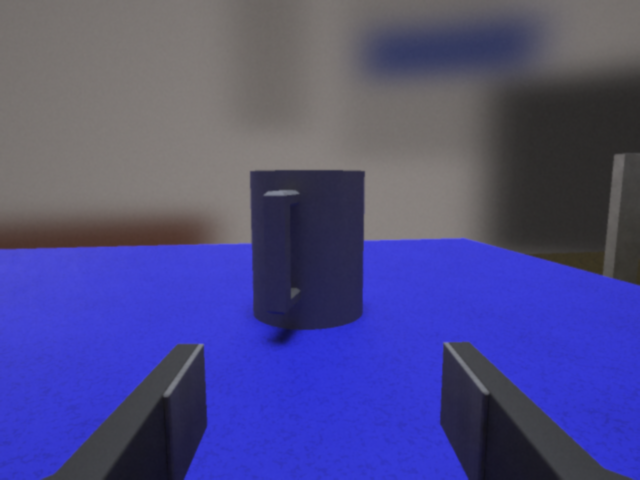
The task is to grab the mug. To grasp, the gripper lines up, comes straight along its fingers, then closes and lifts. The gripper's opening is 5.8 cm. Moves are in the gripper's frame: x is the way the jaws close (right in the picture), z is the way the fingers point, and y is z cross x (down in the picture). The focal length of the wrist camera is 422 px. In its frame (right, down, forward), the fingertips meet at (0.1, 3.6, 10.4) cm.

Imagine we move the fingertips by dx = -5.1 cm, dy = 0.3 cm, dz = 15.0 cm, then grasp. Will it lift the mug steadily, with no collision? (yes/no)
no

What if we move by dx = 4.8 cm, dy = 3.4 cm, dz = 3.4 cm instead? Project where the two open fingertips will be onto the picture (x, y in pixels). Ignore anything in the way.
(377, 431) and (548, 429)

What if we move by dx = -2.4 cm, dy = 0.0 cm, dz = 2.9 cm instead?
(152, 340) and (337, 339)

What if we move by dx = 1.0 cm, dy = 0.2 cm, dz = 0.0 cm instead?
(246, 393) and (479, 392)

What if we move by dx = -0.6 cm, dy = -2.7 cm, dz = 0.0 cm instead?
(174, 277) and (418, 276)
